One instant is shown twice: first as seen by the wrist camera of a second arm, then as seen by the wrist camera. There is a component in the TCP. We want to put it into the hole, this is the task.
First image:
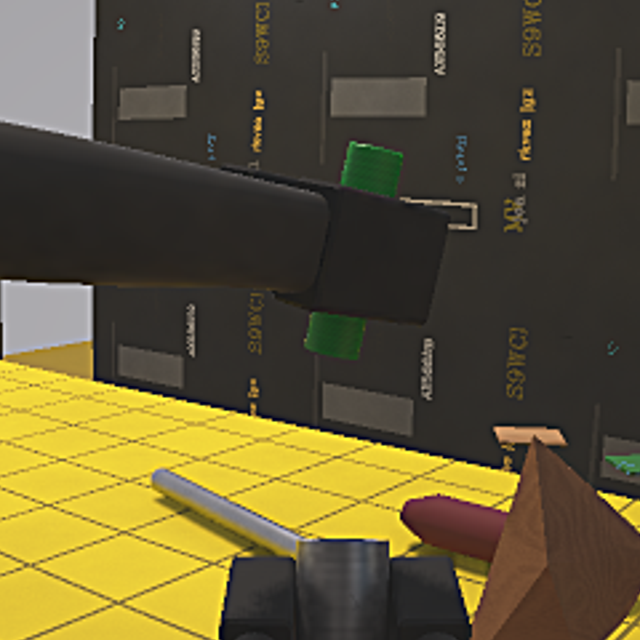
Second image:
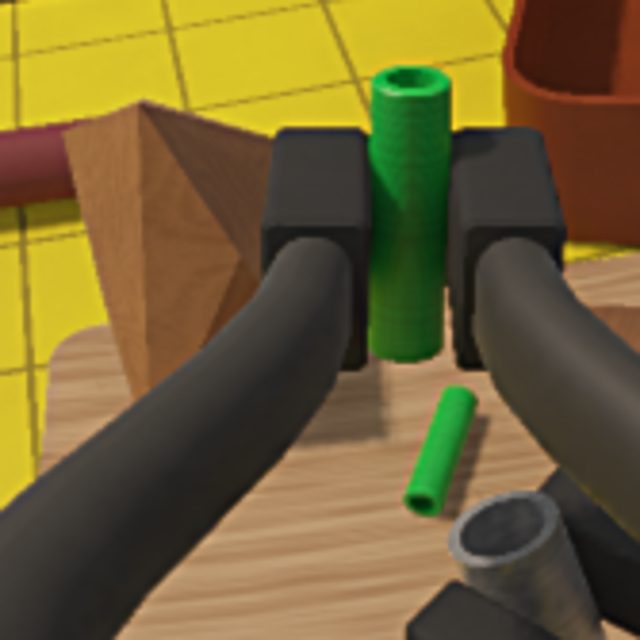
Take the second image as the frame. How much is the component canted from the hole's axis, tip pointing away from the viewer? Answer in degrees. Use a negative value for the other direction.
+5

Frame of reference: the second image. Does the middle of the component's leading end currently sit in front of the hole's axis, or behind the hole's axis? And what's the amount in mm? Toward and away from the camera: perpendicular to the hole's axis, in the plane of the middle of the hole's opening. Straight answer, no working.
0.0 mm

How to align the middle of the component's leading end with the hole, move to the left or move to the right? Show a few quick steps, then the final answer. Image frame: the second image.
Tip at (406, 344), hole at (502, 527)
Gap along the axis ≈ 24.0 mm
Pushed straight in, it lands at (485, 534)
Its miss has a component of 18.4 px to the left
Scale that way ≈ 10.02 px/mm
Offset = 18.4 / 10.02 = 1.8 mm
Final answer: Right

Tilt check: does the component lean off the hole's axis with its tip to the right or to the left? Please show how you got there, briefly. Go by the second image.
Tip at (406, 344)
20 mm back along its center line: (410, 150)
If it were straight, that would be at (330, 159)
The difference has a component of 76.8 px to the right
At about 11.38 px/mm, that's 76.8 / 11.38 = 6.7 mm
Its rear end leans asin(6.7 / 20) = 20° that way, so its tip points to the left
Final answer: Left
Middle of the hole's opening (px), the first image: (342, 540)
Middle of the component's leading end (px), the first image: (331, 352)
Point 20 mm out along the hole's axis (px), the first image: (342, 382)
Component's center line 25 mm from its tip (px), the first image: (373, 162)
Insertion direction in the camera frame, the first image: [0.00, 1.00, -0.09]
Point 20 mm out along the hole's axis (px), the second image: (438, 370)
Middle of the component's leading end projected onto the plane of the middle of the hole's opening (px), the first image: (330, 539)
